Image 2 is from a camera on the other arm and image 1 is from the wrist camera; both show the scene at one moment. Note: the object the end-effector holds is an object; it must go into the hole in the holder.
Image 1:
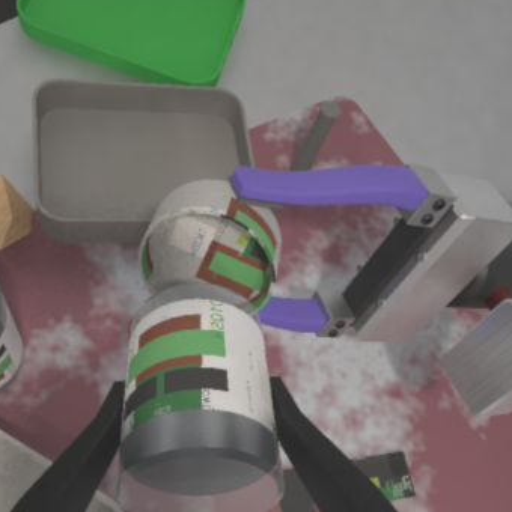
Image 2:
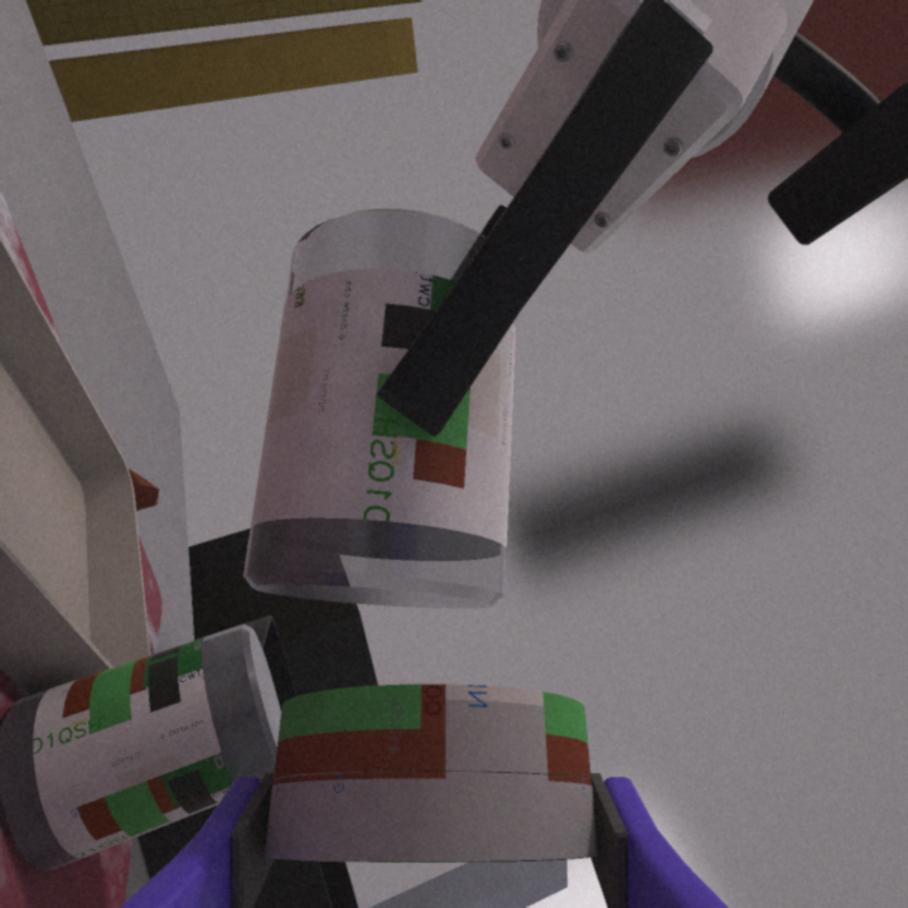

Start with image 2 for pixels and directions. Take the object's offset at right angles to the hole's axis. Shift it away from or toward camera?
Away

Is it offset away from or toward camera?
Toward

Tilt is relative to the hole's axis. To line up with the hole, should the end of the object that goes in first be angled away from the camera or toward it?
toward
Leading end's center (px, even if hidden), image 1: [196, 330]
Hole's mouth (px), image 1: [205, 272]
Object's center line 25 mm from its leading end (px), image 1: [197, 376]
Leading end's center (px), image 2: [375, 598]
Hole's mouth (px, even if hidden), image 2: [434, 711]
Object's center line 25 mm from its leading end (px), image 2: [386, 479]
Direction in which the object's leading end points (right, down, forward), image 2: [-0.06, 0.96, -0.28]
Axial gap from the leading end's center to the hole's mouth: 21.0 mm
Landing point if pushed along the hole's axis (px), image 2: [368, 707]
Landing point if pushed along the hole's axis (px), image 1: [206, 297]

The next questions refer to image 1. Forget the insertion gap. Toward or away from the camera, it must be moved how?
Toward the camera

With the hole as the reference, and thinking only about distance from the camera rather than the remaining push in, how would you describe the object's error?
Further from the camera than the target
